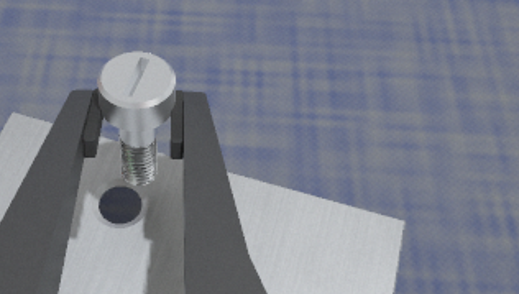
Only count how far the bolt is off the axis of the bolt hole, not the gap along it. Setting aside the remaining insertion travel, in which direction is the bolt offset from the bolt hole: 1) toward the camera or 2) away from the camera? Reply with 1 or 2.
2
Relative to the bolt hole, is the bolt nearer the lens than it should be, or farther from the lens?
Farther
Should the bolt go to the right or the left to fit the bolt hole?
It should go to the left.
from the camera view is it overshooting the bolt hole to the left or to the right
to the right
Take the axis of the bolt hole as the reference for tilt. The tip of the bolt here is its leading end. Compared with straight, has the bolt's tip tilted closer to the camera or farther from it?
Closer to the camera.
